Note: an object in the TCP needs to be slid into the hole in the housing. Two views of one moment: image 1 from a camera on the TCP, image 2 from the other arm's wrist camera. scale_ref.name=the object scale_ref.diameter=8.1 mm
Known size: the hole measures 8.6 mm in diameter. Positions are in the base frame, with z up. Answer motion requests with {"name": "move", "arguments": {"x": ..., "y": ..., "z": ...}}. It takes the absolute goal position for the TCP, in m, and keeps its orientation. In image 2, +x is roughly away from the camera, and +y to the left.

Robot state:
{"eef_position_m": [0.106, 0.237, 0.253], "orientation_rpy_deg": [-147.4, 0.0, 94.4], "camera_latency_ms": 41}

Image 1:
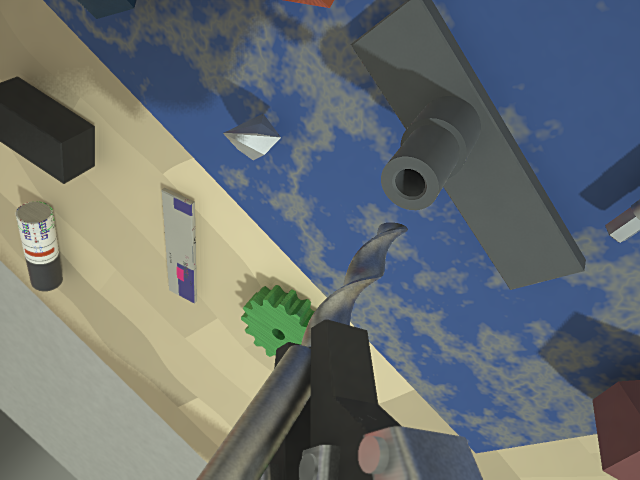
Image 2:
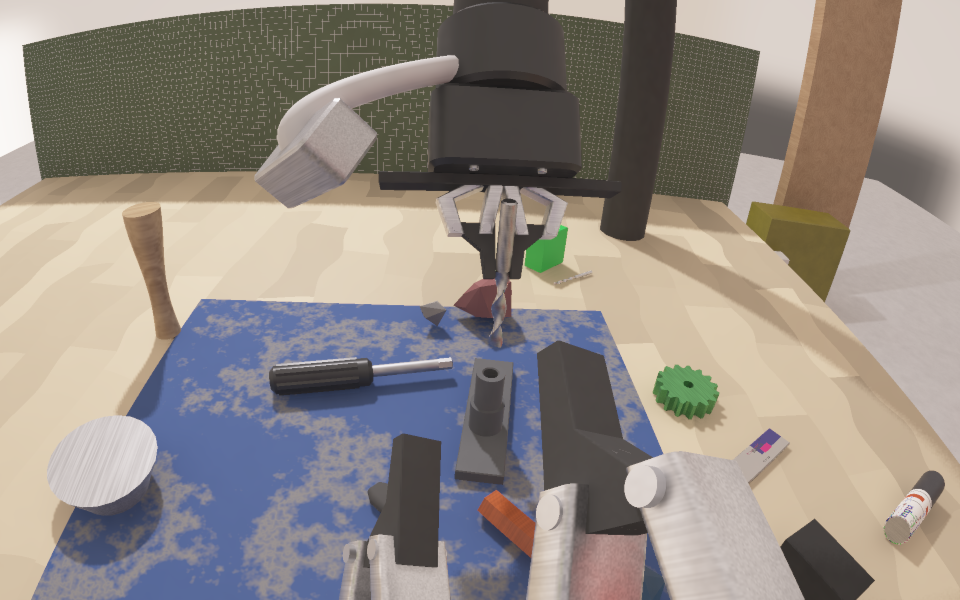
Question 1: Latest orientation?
[-147.4, 0.0, 94.4]
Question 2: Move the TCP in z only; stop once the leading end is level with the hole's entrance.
{"name": "move", "arguments": {"x": 0.106, "y": 0.237, "z": 0.236}}
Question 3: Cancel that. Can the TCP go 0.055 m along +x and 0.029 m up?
{"name": "move", "arguments": {"x": 0.161, "y": 0.237, "z": 0.282}}
